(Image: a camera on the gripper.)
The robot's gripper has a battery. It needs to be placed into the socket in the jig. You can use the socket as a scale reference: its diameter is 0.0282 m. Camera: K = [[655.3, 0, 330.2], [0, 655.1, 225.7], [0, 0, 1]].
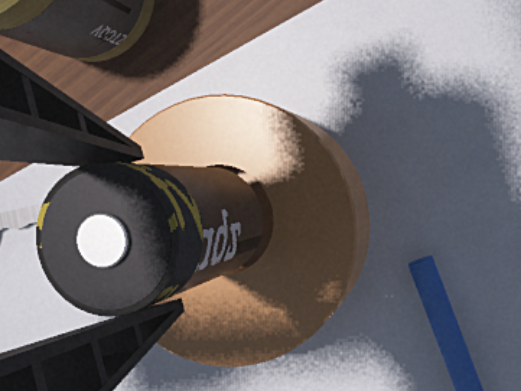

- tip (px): [211, 221]
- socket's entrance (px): [219, 220]
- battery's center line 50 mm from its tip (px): [104, 240]
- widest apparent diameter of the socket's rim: 111 px
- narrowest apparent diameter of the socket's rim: 105 px
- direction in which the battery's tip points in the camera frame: [0.18, -0.07, 0.98]
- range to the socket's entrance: 16.8 cm
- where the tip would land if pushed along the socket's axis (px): [223, 219]
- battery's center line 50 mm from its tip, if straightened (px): [105, 239]
